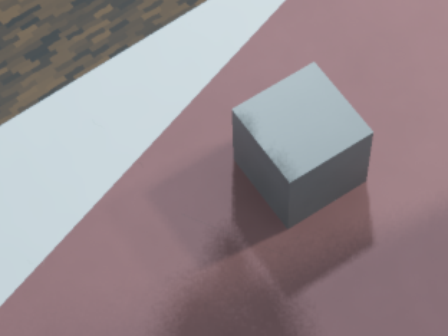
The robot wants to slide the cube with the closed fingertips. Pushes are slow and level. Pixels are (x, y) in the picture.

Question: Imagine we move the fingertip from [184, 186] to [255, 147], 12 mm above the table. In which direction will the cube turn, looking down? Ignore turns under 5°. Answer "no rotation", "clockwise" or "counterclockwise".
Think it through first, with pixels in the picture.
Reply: In the picture, it goes mostly right.
The center of mass is at [300, 146]. Projected to the push's height, it's at [300, 161].
The push's line passes above the center of mass.
Pushing right, above the center of mass, turns it clockwise.
Answer: clockwise
